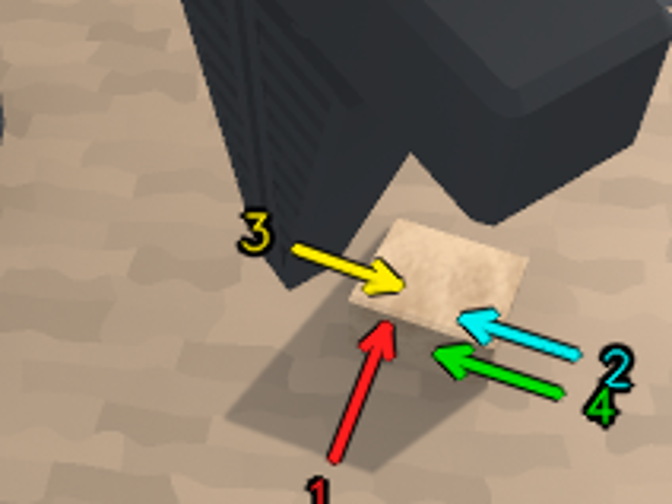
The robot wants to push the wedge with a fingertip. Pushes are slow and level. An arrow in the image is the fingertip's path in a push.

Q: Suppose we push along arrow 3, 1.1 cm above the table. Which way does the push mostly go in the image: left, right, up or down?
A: right

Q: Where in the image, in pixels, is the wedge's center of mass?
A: [435, 304]

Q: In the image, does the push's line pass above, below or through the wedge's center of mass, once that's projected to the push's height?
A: Through it

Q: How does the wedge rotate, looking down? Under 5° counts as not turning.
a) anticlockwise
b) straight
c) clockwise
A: b
